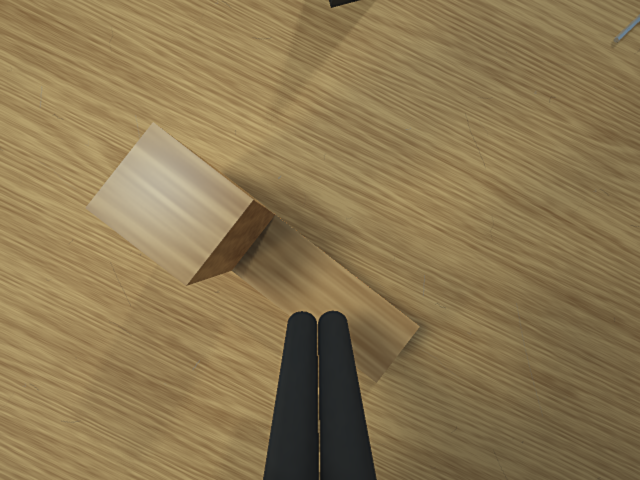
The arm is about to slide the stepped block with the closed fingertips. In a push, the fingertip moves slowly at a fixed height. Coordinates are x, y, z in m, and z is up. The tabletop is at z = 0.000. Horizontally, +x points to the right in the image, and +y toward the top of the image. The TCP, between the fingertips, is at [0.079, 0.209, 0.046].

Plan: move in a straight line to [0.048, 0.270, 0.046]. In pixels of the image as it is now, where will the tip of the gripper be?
[246, 184]

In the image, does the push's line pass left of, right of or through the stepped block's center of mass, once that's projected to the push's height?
Right of it

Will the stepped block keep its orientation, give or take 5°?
No.

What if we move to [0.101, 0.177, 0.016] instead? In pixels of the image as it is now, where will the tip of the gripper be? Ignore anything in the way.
[359, 376]

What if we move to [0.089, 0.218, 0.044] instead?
[341, 306]

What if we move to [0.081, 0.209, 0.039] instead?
[322, 325]
